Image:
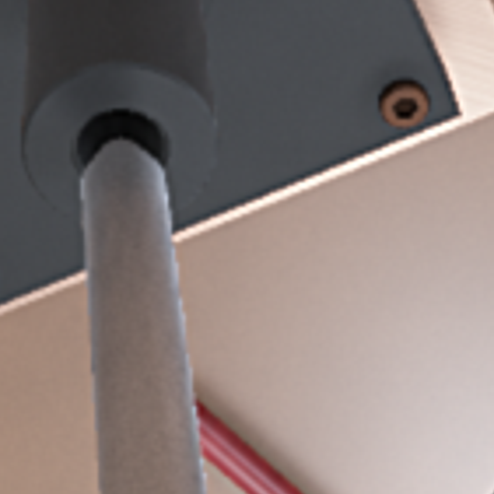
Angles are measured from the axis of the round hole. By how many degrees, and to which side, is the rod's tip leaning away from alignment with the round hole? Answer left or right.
2 degrees, left
